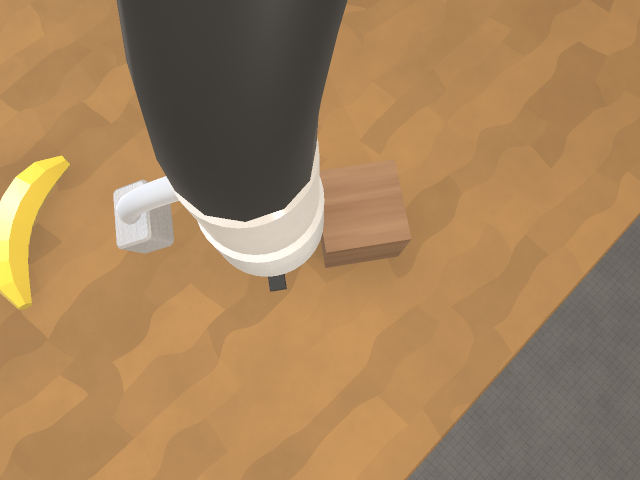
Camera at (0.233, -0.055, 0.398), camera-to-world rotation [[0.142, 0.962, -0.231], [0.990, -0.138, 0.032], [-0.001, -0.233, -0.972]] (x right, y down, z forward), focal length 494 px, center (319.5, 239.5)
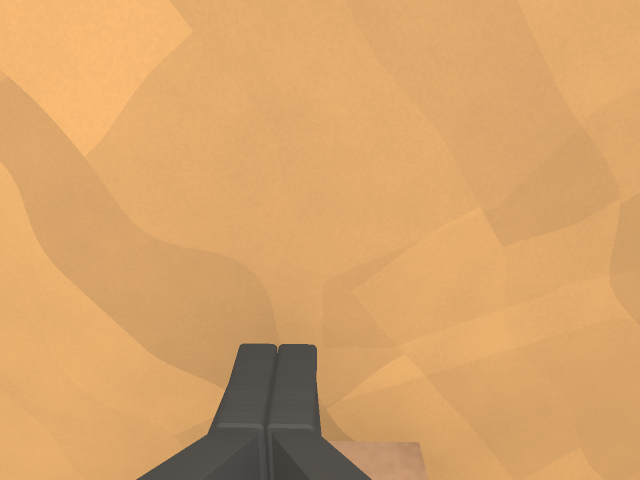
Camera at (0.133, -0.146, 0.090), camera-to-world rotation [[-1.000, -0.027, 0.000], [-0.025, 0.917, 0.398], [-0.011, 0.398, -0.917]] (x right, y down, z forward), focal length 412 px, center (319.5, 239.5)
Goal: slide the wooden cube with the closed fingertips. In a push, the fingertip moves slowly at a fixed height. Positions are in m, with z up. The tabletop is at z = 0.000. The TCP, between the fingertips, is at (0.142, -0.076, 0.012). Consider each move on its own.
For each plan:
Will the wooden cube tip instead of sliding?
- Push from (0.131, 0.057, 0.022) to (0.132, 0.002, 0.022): No
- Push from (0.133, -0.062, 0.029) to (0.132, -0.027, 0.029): No
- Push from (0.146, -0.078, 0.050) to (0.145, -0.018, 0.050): No
